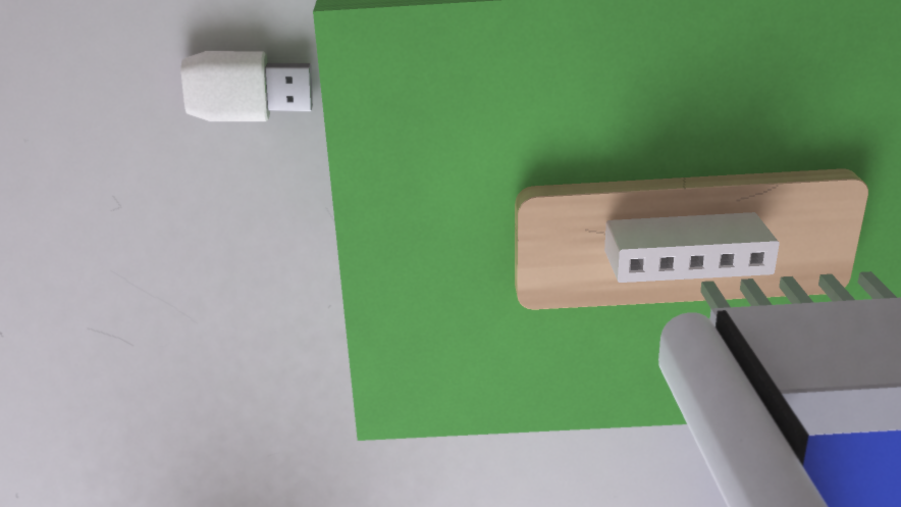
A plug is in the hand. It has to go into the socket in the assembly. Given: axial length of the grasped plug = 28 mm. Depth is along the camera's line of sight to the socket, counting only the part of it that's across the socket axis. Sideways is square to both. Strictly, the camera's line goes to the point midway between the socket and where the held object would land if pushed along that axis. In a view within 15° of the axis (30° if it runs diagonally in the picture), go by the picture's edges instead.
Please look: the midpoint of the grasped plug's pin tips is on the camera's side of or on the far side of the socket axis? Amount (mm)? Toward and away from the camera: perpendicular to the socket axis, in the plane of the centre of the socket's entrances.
Camera's side, 12.9 mm
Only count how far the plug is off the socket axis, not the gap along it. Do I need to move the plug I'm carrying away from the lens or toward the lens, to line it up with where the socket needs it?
I need to move it away from the lens.
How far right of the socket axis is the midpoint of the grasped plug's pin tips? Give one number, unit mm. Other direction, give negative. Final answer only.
8.8
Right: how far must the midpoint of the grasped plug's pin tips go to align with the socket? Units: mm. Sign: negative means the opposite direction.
-8.8
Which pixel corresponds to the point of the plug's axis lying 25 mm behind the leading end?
(875, 394)
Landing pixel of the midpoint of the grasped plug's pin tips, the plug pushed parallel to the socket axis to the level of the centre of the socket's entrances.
(707, 177)
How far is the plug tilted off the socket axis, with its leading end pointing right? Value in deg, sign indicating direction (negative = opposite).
-1.0
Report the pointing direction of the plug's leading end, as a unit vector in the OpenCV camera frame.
[-0.02, -0.48, 0.88]
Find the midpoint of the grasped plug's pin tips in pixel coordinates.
(785, 281)
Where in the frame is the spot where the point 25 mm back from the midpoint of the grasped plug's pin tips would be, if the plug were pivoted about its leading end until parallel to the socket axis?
(872, 398)
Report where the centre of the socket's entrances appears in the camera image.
(697, 262)
